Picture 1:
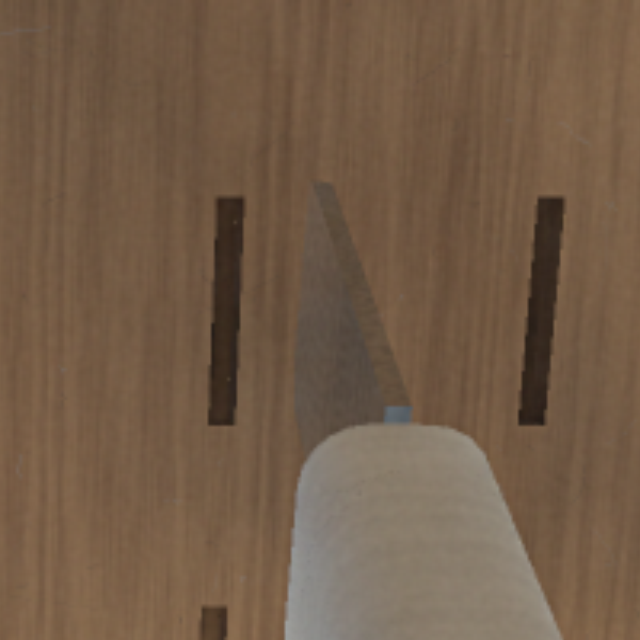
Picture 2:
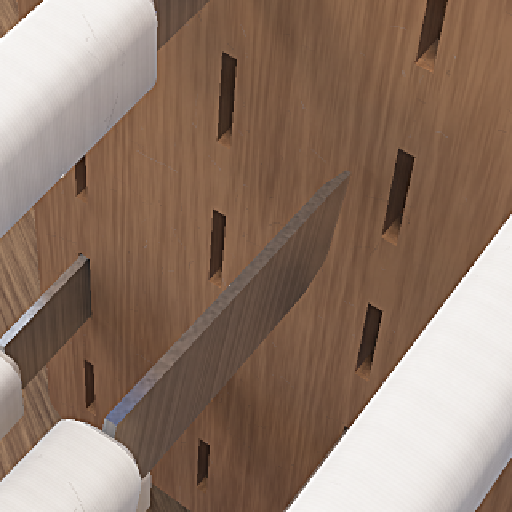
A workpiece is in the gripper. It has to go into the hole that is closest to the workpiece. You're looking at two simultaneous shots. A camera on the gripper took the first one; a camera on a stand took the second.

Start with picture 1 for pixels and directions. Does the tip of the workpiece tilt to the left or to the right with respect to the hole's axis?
right

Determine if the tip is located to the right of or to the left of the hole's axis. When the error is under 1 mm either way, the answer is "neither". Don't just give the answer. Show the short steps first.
Tip at [305, 275], hole at [226, 313]
Gap along the axis ≈ 6.0 mm
Pushed straight in, it lands at [296, 272]
Its miss has a component of 68.9 px to the right
Scale that way ≈ 9.47 px/mm
Offset = 68.9 / 9.47 = 7.3 mm
Final answer: right

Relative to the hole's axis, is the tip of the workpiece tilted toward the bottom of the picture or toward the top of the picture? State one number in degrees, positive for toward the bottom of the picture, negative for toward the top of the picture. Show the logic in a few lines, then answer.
Tip at [305, 275]
50 mm back along its center line: [356, 458]
If it were straight, that would be at [406, 305]
The difference has a component of 155.4 px toward the bottom of the picture
At about 12.76 px/mm, that's 155.4 / 12.76 = 12.2 mm
Its back end leans asin(12.2 / 50) = 14° that way, so its tip points toward the top of the picture
Final answer: -14

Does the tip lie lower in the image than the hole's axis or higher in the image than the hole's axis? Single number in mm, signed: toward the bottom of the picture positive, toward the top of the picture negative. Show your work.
Tip at [305, 275], hole at [226, 313]
Gap along the axis ≈ 6.0 mm
Pushed straight in, it lands at [296, 272]
Its miss has a component of 40.3 px toward the top of the picture
Scale that way ≈ 9.84 px/mm
Offset = 40.3 / 9.84 = 4.1 mm
Final answer: -4.1
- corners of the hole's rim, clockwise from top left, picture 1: [216, 196], [244, 196], [235, 426], [208, 426]
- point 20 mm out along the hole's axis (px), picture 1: [251, 326]
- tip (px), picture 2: [336, 215]
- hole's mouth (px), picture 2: [397, 198]
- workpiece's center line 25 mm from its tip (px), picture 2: [261, 298]
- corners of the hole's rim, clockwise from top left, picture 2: [398, 148], [415, 157], [396, 246], [381, 237]
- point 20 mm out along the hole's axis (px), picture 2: [329, 281]
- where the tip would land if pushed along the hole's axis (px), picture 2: [355, 192]
